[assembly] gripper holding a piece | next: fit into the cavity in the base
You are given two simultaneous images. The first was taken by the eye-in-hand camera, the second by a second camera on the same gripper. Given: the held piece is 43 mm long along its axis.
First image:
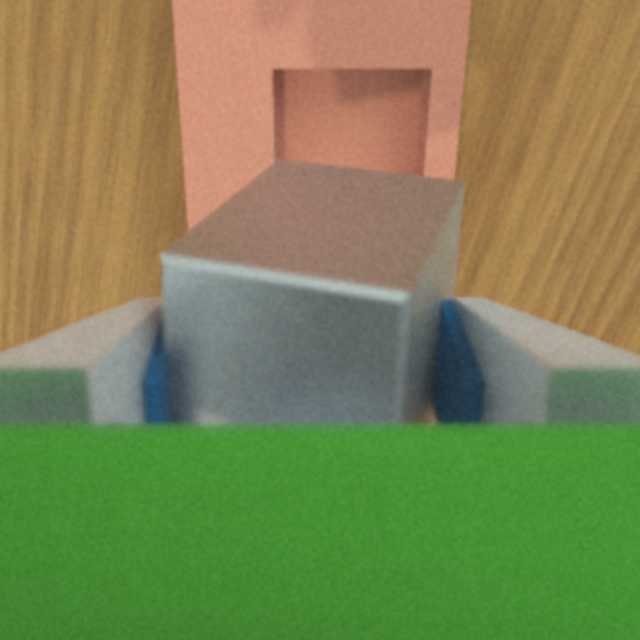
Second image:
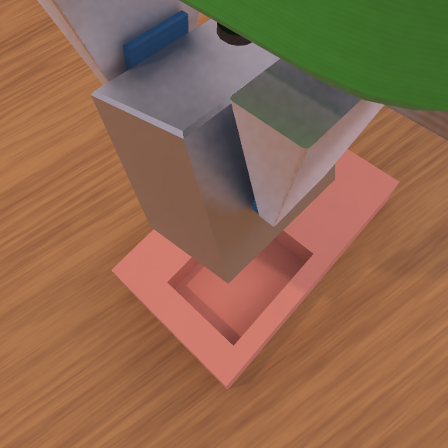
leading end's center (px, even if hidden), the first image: (363, 288)
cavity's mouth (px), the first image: (348, 167)
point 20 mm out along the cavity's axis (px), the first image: (354, 209)
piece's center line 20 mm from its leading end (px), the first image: (329, 344)
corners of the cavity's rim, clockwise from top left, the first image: (271, 68), (432, 68), (417, 255), (274, 255)
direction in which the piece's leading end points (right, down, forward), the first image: [0.32, -0.32, 0.89]
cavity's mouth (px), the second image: (240, 268)
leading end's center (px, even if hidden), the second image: (242, 205)
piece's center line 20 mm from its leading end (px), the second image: (229, 147)
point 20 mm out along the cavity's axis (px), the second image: (240, 249)
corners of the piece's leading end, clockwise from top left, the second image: (155, 228), (251, 148), (331, 181), (228, 281)
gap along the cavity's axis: 0.0506 m
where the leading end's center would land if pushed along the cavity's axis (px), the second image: (242, 265)
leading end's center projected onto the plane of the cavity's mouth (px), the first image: (347, 161)

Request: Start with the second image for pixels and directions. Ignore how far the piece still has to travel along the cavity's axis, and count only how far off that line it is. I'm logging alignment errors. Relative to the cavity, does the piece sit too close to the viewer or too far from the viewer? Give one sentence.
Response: It sits too far from the viewer.

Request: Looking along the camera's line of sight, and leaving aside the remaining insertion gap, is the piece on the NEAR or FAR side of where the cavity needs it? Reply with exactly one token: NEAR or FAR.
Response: FAR

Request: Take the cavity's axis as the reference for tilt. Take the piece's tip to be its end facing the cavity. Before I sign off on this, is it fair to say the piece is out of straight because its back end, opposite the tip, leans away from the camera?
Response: Yes

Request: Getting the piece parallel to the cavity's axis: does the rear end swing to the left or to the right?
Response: right

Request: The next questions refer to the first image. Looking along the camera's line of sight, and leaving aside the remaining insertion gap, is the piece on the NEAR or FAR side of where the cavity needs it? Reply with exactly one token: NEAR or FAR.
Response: NEAR
